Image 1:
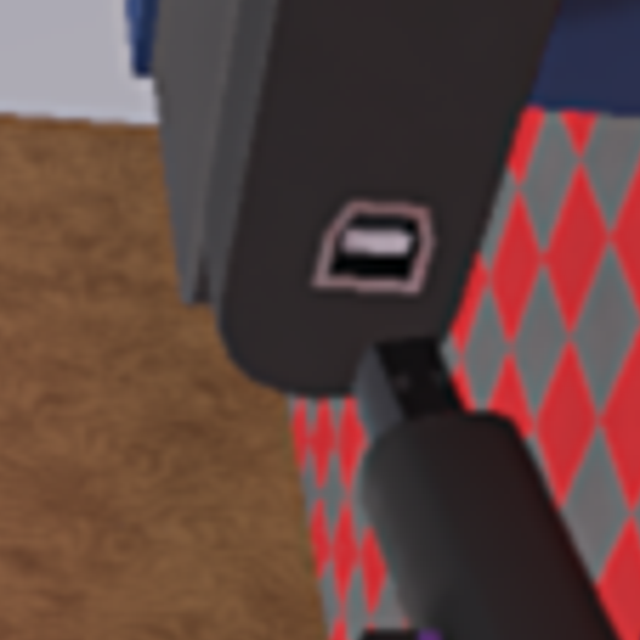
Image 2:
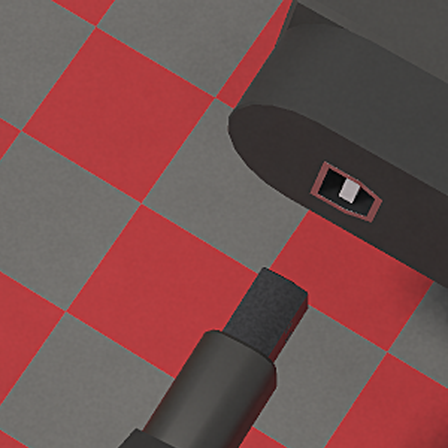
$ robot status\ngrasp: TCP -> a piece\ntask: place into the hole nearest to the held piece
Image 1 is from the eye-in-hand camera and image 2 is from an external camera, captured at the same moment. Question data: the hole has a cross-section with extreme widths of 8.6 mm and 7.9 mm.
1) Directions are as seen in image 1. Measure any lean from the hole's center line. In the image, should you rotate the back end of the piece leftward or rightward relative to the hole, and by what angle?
Leftward, 6°
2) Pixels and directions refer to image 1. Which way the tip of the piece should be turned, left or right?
It should be turned to the right.
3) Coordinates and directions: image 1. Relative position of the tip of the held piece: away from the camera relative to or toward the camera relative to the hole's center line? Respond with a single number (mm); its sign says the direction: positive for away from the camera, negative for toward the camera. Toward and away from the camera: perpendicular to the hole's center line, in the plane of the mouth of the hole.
-0.4
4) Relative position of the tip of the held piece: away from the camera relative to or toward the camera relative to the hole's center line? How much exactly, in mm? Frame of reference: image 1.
Toward, 0.4 mm
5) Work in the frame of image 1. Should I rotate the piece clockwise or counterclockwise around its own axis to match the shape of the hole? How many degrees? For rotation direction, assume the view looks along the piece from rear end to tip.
Clockwise, 8°
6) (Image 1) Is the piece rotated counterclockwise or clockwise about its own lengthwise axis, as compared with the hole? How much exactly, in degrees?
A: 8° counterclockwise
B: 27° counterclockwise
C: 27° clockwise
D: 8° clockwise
A
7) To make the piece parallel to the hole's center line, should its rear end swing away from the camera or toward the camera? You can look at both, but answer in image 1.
Toward
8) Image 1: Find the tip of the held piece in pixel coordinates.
(398, 368)
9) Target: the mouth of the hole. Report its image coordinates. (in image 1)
(377, 247)
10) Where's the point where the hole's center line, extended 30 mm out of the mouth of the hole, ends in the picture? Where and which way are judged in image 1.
(433, 461)
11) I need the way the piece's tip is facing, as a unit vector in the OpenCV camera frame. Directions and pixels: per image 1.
[-0.21, -0.75, 0.63]
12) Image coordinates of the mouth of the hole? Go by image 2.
(347, 194)
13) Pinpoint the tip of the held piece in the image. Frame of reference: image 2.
(286, 288)
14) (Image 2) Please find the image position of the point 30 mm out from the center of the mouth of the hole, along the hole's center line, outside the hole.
(243, 356)
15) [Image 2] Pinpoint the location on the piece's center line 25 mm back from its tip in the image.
(194, 432)
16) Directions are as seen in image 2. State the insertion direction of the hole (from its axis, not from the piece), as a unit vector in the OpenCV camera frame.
[0.54, -0.80, 0.26]
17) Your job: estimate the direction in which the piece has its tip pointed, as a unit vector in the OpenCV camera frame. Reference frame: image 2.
[0.54, -0.83, 0.15]
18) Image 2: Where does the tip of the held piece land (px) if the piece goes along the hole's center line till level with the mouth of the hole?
(348, 191)
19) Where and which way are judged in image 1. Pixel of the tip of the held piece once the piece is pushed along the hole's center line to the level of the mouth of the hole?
(367, 246)
